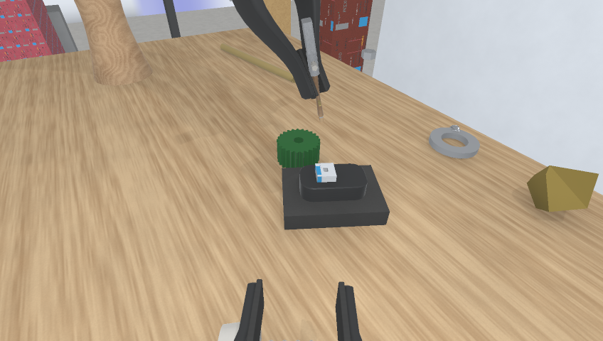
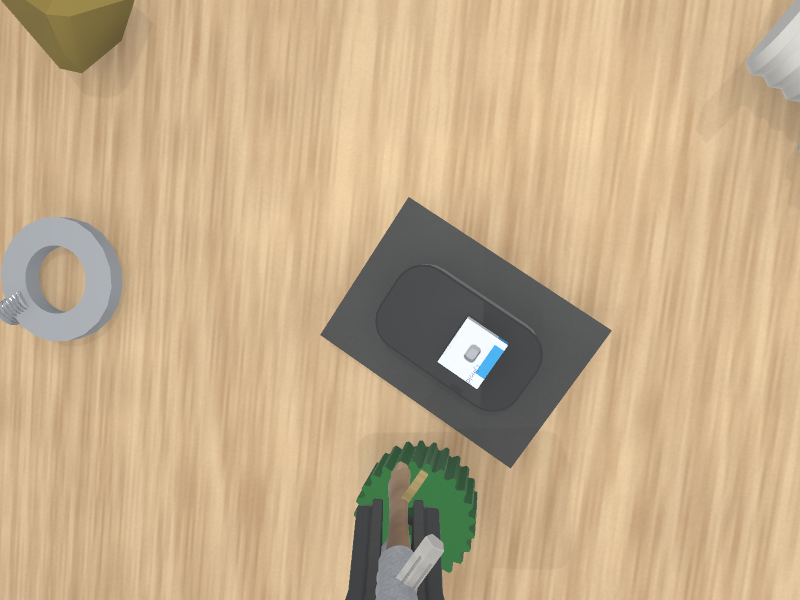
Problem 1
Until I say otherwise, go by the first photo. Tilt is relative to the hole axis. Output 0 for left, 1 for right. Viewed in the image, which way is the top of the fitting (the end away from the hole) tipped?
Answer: 0

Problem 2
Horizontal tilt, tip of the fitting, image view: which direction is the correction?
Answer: Left

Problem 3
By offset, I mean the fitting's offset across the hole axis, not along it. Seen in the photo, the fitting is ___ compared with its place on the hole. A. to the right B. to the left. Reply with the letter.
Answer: B

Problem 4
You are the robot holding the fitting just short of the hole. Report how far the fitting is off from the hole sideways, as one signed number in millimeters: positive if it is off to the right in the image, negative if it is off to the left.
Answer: -5.5 mm

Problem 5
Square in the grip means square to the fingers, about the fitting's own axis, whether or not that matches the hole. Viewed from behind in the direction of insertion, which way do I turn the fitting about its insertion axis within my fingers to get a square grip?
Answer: Anticlockwise

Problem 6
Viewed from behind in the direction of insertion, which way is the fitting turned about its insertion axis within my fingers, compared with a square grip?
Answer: Clockwise

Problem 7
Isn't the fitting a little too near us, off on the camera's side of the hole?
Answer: No
